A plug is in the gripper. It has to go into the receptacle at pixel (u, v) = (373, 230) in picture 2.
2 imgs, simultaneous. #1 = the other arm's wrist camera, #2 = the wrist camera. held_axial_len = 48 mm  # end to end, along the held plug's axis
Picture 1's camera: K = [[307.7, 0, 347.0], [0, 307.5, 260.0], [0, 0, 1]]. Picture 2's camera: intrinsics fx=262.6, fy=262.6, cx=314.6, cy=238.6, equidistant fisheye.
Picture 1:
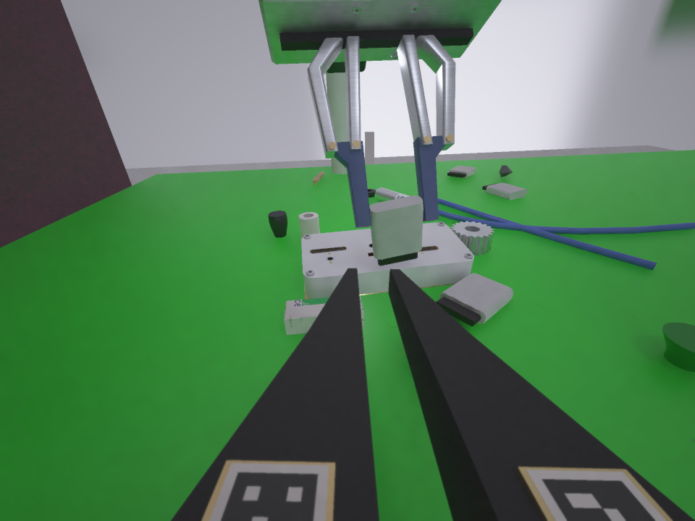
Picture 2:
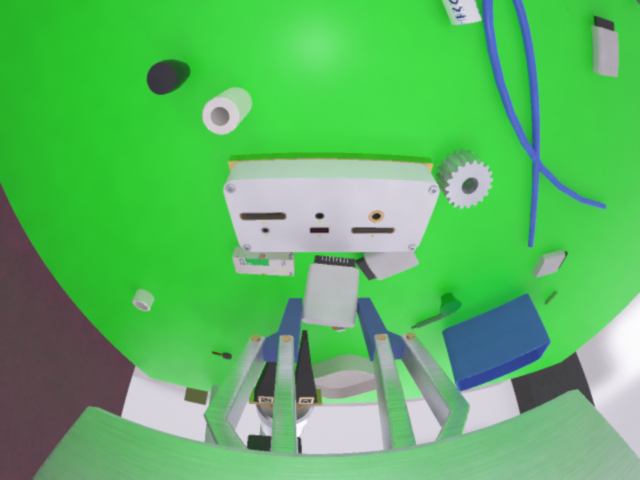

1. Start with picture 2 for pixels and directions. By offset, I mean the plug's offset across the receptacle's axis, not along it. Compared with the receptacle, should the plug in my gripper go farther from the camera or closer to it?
It should go closer to the camera.

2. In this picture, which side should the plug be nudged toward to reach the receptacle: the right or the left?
It should be nudged toward the right.

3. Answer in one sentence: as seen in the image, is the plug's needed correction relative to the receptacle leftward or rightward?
Its needed correction is rightward.

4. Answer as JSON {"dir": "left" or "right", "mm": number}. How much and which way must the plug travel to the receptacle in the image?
{"dir": "right", "mm": 28.9}

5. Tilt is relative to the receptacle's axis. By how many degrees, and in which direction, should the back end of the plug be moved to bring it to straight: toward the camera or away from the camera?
5°, toward the camera

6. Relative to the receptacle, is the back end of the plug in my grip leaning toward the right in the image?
No

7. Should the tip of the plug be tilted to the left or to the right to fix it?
The tip should be tilted to the left.

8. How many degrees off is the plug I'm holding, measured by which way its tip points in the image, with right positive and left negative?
8°
